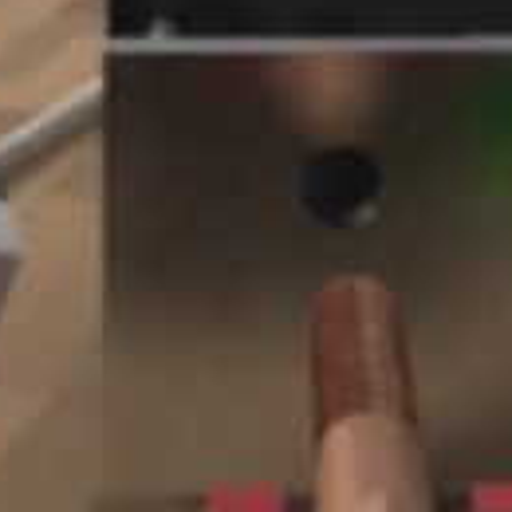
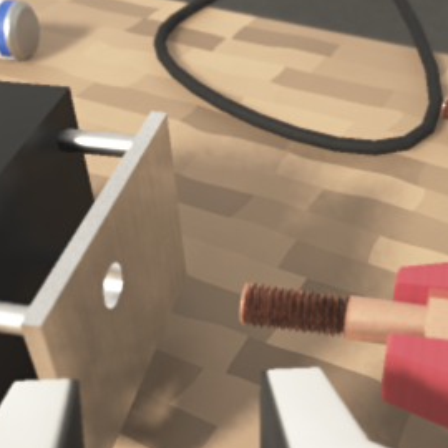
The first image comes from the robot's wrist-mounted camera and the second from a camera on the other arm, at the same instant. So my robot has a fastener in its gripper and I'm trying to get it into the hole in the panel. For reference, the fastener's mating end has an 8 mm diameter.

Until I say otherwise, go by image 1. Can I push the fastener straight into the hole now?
Yes. It's lined up and straight, so push it straight in.
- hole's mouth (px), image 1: (342, 187)
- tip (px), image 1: (356, 321)
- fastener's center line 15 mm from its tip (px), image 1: (367, 433)
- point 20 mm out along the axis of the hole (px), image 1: (352, 290)
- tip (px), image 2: (244, 303)
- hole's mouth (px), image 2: (113, 285)
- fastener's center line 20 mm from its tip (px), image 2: (355, 318)
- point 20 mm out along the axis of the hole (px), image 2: (217, 299)
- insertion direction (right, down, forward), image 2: [-0.97, -0.13, 0.19]
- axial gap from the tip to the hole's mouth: 25.1 mm
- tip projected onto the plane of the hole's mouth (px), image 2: (113, 285)
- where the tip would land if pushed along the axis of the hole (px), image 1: (343, 186)
